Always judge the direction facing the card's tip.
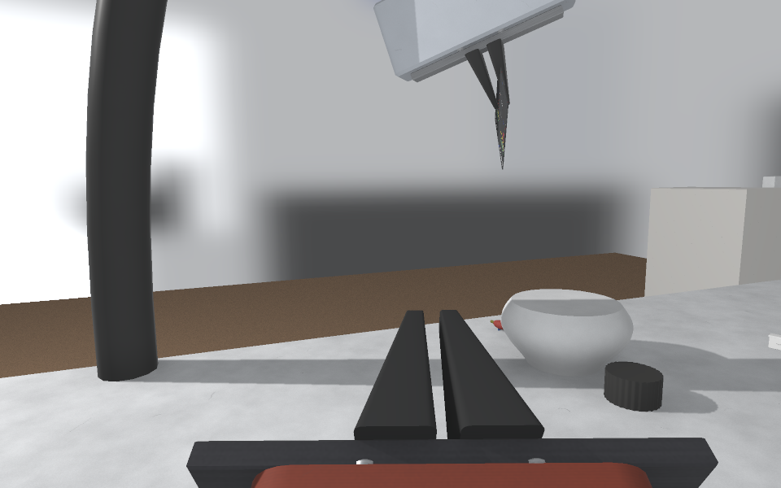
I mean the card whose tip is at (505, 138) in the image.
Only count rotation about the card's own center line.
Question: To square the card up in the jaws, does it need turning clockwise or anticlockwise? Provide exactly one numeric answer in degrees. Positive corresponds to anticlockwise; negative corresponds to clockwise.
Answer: 22
